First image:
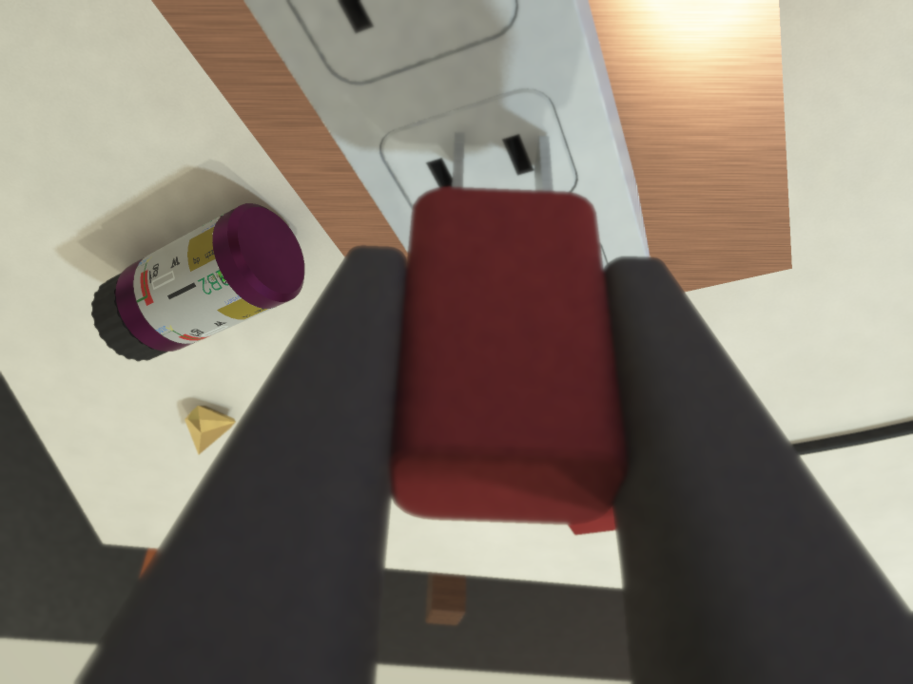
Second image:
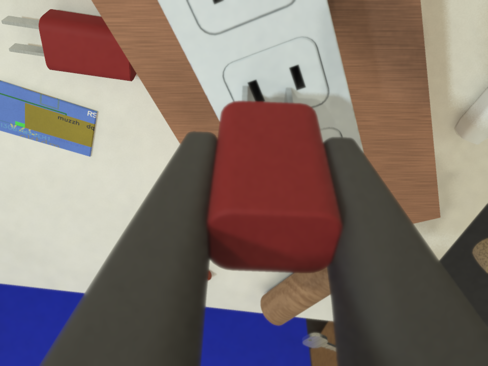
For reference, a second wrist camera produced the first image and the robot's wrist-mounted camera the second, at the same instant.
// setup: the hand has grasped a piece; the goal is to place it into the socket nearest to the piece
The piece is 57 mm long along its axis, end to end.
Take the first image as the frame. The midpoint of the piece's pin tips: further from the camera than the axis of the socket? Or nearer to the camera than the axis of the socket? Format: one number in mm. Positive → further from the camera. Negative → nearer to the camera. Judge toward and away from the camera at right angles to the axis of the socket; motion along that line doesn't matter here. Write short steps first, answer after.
The first image: leading end at (500, 149), socket at (480, 166)
The second image: leading end at (265, 95), socket at (276, 84)
Let g be the gap along the axis, d the offset away from the first image's camera, and s the offset to the right in the first image
s ≈ 3.1 mm
In the first image it looks -2.6 mm out along the axis: 0.64 g + 0.77 d - 0.02 s = -2.6
In the second image it looks 2.8 mm out along the axis: 0.46 g - 0.88 d - 0.09 s = 2.8
Solving: g = 0.1 mm, d = -3.4 mm
Answer: -3.4

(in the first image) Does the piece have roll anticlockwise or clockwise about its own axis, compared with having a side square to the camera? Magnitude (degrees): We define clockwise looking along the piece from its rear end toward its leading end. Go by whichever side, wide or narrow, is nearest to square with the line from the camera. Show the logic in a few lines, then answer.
Across its leading end, its midline runs from (454, 147) to (546, 151)
Square to the camera, that would run from (454, 150) to (546, 148)
So it's rolled about 5° clockwise
Answer: clockwise, 5 degrees

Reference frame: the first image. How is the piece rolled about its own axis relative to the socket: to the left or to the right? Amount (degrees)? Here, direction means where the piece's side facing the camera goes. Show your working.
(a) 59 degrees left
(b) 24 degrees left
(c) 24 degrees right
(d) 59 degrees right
Across its leading end, its midline runs from (454, 147) to (546, 151)
Matched to the socket, that would run from (457, 162) to (544, 136)
So it's rolled about 24° to the right
Answer: c
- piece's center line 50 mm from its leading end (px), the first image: (504, 433)
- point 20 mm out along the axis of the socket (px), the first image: (479, 259)
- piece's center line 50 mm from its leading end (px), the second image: (271, 218)
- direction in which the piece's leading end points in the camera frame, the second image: [0.02, -0.66, 0.75]
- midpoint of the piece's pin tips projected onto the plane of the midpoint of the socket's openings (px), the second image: (265, 95)
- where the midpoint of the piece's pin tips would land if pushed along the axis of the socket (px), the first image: (500, 148)

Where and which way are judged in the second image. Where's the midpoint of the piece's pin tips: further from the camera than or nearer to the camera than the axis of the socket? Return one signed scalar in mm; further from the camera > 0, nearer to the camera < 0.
3.2

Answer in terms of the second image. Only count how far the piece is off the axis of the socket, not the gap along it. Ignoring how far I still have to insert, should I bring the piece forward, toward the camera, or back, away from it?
I should bring it forward.
